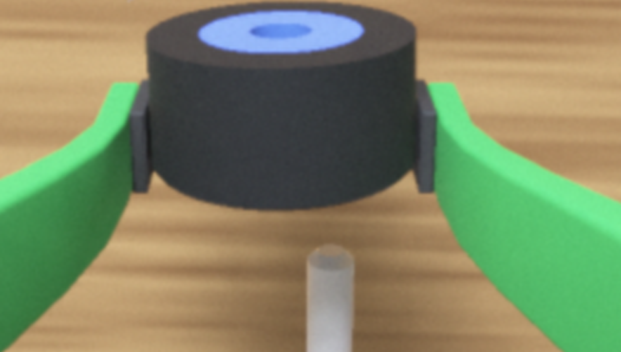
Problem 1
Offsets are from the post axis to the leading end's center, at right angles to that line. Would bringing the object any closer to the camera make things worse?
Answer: Yes
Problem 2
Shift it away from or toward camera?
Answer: Away
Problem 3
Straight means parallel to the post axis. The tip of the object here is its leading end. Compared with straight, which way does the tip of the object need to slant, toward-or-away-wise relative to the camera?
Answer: Away from the camera
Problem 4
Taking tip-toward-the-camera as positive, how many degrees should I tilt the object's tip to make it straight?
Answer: -2 degrees
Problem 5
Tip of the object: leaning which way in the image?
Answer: Right
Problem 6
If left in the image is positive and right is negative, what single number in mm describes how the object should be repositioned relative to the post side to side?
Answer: -7 mm
